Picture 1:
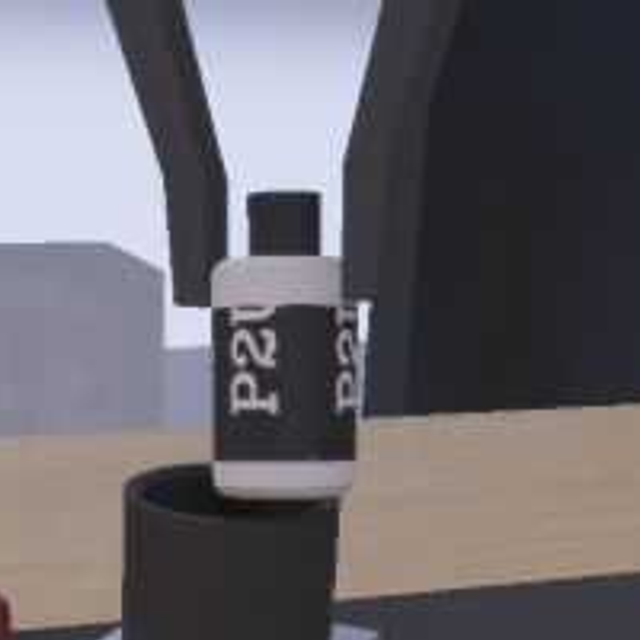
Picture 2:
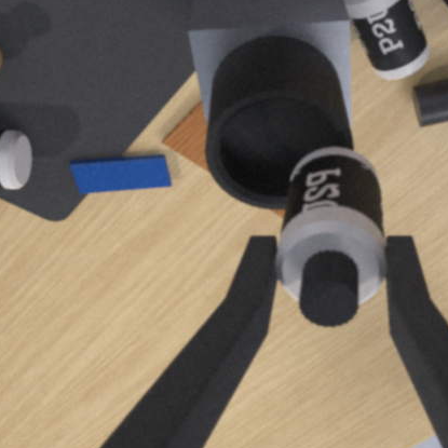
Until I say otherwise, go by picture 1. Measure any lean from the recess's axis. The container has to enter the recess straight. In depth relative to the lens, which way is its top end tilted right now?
Away from the lens

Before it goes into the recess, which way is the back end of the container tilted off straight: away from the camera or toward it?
The back end is tilted 12° away from the camera.

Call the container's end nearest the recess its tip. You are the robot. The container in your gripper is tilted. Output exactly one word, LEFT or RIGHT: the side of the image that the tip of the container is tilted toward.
RIGHT

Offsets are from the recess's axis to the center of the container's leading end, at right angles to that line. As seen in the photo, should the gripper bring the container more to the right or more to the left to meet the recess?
It should bring it more to the left.

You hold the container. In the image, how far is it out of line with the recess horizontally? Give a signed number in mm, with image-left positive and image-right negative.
-10.8 mm

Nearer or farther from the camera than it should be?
nearer

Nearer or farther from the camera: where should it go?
farther

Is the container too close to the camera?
Yes.
